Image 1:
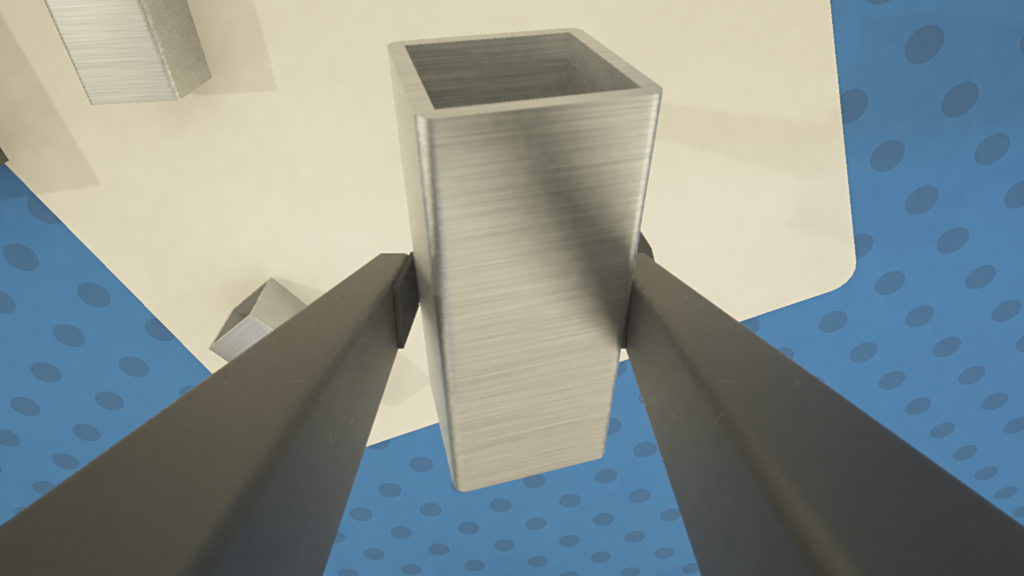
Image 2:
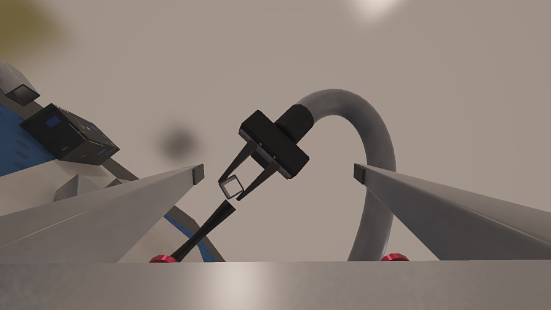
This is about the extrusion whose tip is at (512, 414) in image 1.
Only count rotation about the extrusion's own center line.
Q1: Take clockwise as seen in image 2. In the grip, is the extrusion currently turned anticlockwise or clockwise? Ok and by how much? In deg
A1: 16° clockwise
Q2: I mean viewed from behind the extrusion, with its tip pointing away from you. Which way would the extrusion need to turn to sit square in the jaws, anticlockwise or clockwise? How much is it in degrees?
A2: 16° clockwise
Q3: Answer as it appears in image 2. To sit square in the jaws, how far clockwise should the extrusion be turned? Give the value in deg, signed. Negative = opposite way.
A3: -16
